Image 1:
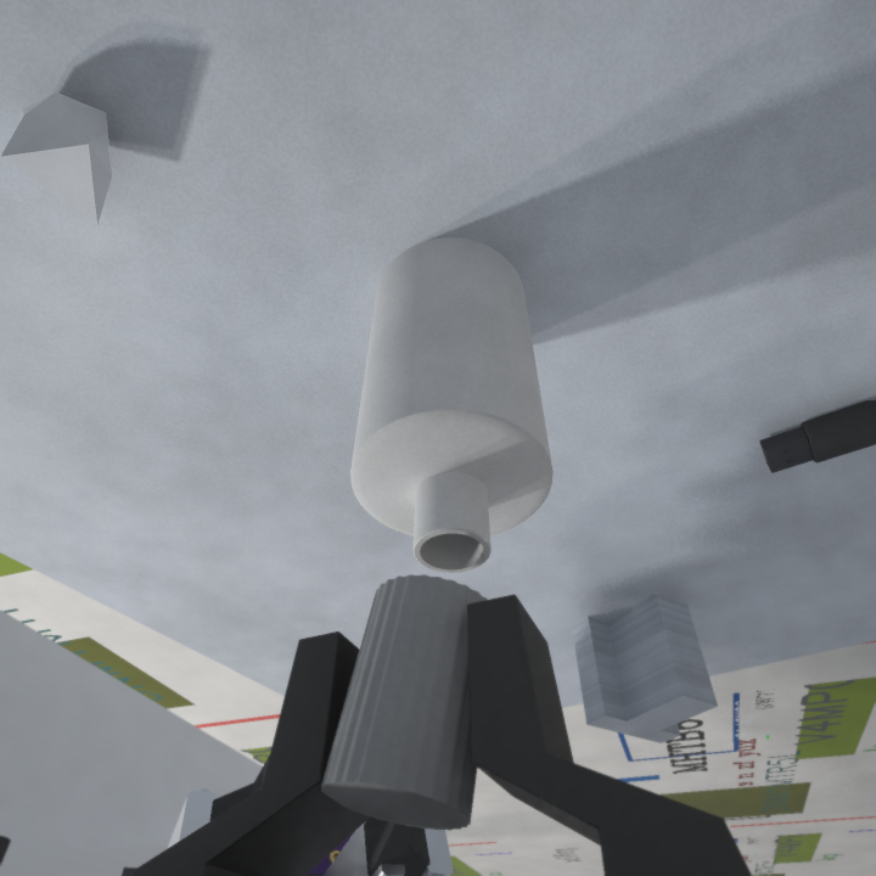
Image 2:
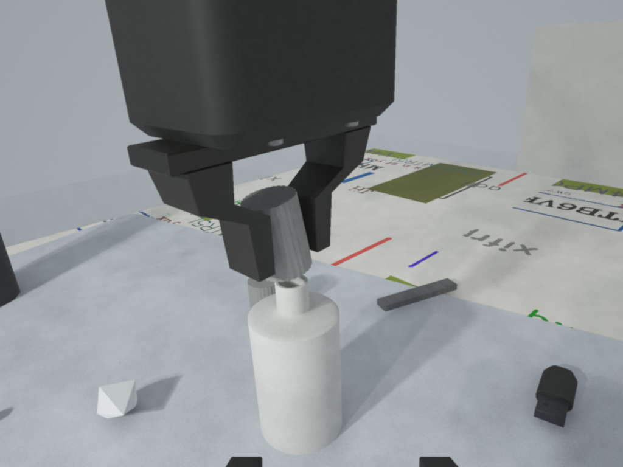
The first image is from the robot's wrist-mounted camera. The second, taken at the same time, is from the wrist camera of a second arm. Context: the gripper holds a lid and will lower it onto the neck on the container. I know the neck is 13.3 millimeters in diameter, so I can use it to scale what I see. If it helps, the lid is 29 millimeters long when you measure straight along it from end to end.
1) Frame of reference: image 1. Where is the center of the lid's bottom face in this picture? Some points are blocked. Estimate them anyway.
(435, 608)

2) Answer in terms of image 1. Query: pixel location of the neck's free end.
(451, 552)

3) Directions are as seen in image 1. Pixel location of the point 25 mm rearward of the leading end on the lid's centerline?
(401, 772)

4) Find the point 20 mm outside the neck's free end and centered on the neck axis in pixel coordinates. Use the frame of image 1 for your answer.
(452, 666)

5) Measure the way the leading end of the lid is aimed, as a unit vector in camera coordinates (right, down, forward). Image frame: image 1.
[0.18, -0.72, 0.67]

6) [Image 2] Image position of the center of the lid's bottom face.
(286, 266)

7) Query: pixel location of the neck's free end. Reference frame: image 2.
(291, 280)

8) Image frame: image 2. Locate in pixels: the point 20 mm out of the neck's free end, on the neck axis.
(287, 234)

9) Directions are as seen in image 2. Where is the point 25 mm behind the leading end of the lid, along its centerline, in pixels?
(271, 208)

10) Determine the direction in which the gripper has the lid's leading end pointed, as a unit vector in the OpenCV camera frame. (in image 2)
[0.19, 0.86, 0.47]

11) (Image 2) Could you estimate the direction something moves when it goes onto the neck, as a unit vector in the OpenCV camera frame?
[0.05, 0.92, 0.39]

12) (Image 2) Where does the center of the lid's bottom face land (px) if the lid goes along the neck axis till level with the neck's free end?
(287, 286)

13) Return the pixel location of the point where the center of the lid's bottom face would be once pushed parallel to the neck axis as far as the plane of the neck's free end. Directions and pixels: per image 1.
(435, 563)

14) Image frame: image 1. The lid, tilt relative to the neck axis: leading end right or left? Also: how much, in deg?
Right, 9.8 deg

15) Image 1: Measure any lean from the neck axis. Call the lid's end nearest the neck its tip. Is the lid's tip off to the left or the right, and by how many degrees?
The right, 9.8°

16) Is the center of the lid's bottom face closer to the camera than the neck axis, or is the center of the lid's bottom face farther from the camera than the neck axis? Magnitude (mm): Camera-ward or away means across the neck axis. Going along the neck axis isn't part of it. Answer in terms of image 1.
Farther, 3.4 mm

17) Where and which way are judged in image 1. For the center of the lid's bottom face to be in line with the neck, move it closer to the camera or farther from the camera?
Closer

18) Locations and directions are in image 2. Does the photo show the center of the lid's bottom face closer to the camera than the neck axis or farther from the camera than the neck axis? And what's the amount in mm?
Closer, 4.1 mm

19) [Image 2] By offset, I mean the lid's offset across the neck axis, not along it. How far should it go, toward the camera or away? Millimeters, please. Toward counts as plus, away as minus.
-4.1 mm
